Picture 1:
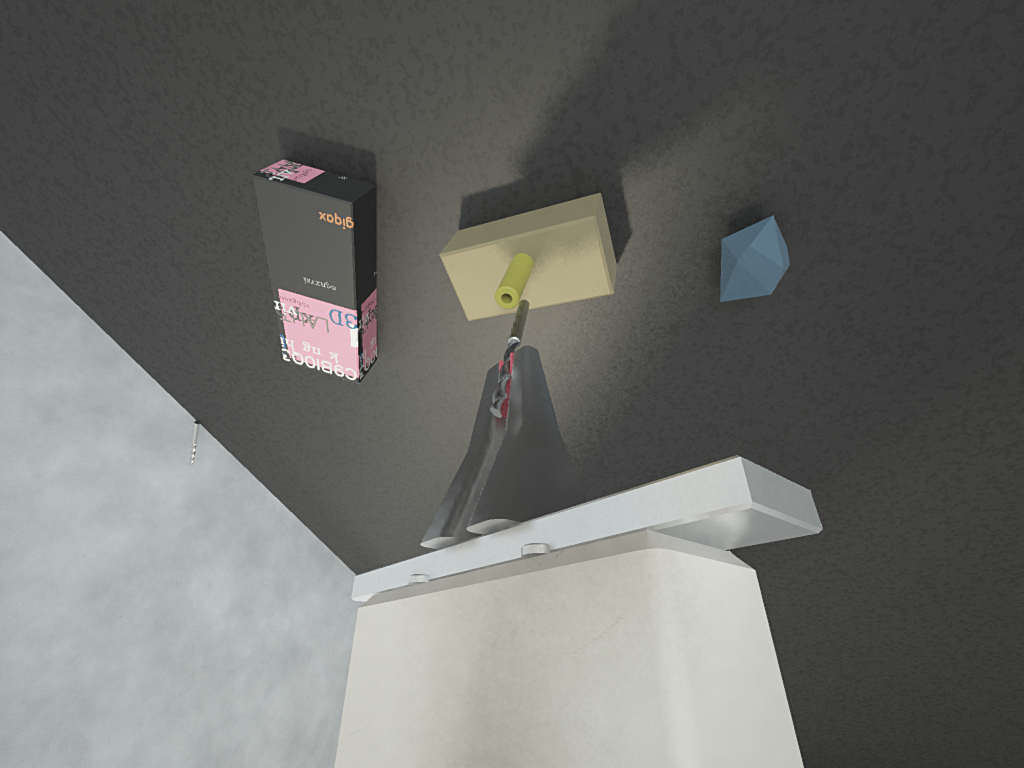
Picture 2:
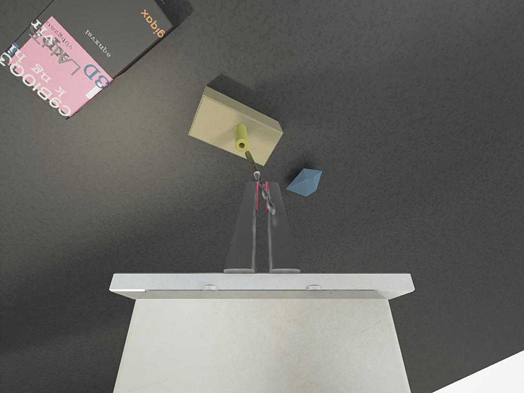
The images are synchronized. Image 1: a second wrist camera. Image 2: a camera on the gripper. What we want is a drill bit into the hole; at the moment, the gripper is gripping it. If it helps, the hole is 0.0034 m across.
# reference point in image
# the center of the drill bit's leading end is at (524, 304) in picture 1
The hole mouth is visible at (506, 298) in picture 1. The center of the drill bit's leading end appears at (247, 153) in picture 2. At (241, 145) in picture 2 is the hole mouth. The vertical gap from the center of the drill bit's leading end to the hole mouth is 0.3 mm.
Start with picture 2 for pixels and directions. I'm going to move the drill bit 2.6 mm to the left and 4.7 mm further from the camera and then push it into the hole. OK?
No. That move goes the wrong way. Swing the drill bit's back end 8° to the left, pivoting on its leading end. Move the drill bit 2.6 mm to the left and 4.7 mm nearer to the camera. Then push it straight in.
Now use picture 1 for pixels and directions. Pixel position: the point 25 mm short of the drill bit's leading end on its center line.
(513, 346)
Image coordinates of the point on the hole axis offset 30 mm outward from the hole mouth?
(478, 359)
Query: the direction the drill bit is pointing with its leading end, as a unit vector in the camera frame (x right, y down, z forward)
[0.13, -0.55, 0.82]
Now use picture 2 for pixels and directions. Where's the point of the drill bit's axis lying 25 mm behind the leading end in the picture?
(257, 176)
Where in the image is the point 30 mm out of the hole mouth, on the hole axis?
(244, 174)
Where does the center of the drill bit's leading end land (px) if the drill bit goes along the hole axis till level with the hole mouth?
(247, 152)
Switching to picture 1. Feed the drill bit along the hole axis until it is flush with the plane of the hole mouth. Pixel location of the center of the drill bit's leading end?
(524, 303)
